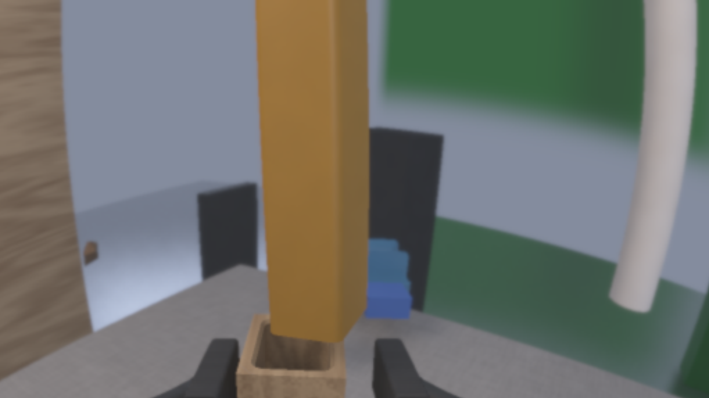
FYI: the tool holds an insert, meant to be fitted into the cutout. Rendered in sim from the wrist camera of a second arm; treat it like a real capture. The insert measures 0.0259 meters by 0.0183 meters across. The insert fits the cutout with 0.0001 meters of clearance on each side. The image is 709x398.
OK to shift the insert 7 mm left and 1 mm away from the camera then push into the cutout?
No. Tilt the insert's top 3° right and 3° towards the camera, pivoting on its lower end. Roll it 19° counterclockwise, as seen from its top. Then make that move, and guide it straight in.
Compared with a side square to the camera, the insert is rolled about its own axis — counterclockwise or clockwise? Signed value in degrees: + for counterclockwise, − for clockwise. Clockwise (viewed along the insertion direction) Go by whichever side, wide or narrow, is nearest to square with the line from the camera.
-20
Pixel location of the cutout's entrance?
[294, 342]
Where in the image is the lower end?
[321, 318]
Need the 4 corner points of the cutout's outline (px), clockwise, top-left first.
[265, 319], [329, 322], [330, 369], [253, 366]
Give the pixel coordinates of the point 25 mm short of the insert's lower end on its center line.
[319, 221]
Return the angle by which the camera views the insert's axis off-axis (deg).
67
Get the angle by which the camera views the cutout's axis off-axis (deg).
62
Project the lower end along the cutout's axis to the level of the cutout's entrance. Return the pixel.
[320, 344]
